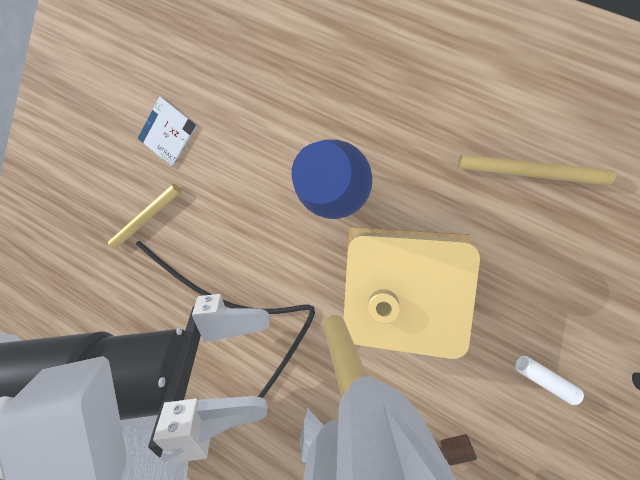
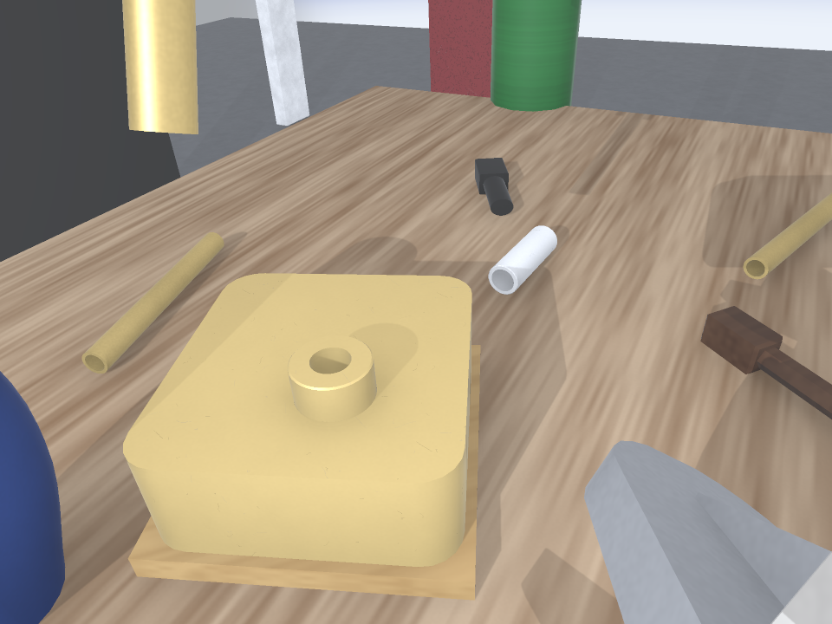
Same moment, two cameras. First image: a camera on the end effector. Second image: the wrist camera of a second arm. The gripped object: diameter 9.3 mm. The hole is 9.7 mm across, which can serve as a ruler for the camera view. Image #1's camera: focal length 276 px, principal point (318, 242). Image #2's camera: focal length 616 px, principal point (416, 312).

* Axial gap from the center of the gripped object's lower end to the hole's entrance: 60 mm
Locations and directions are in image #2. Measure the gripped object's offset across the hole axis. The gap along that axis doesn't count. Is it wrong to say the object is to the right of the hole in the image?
Yes
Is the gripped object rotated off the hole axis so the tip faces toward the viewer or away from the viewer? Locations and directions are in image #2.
Toward
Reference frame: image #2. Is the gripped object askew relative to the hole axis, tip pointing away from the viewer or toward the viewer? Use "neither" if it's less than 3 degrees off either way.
Toward
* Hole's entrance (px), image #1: (383, 309)
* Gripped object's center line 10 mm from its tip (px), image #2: (161, 58)
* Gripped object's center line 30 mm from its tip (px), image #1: (350, 372)
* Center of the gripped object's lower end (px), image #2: (164, 131)
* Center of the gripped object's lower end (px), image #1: (334, 324)
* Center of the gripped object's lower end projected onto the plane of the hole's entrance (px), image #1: (349, 286)
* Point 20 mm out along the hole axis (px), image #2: (318, 286)
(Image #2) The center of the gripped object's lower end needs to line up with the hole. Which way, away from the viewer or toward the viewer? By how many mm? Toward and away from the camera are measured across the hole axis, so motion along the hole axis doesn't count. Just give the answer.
Away, 16 mm
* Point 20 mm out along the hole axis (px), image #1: (384, 321)
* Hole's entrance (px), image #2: (330, 360)
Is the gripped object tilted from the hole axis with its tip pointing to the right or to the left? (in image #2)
Left
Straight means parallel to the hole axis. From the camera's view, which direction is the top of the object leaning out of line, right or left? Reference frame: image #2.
Right
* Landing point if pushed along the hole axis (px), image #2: (246, 429)
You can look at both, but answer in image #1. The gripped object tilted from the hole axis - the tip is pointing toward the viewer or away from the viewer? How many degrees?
Toward, 3.5 degrees
